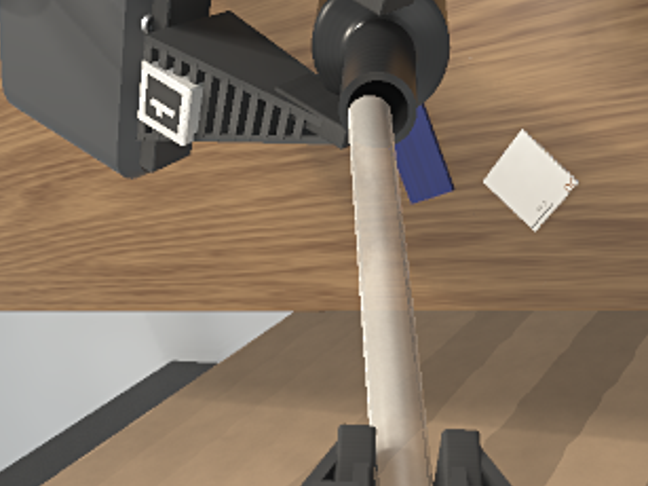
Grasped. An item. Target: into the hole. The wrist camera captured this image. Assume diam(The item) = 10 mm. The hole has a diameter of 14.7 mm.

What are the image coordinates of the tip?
(369, 114)
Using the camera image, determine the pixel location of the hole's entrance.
(377, 111)
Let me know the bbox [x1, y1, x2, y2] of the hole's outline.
[347, 80, 408, 140]
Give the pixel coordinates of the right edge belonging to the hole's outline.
(408, 113)
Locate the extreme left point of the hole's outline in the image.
(347, 109)
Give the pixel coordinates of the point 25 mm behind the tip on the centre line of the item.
(376, 188)
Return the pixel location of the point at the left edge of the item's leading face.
(347, 114)
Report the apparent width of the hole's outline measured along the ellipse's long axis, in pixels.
62 px
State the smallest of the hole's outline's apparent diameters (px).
60 px
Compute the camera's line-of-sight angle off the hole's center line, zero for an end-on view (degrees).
26 degrees
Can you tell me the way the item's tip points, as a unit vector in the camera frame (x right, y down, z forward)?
[-0.07, -0.85, 0.52]
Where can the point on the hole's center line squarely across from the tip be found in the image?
(377, 119)
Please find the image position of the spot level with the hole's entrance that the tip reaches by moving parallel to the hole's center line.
(369, 107)
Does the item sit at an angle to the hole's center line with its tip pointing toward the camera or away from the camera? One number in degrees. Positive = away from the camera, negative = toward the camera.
-10
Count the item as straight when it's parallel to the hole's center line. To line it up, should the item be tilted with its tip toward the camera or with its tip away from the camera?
Tilt it 10° with its tip away from the camera.
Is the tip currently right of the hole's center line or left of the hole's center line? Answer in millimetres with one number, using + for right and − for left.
-2.0
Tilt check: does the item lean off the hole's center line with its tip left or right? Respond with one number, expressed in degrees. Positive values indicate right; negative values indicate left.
-6
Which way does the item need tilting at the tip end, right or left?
Right
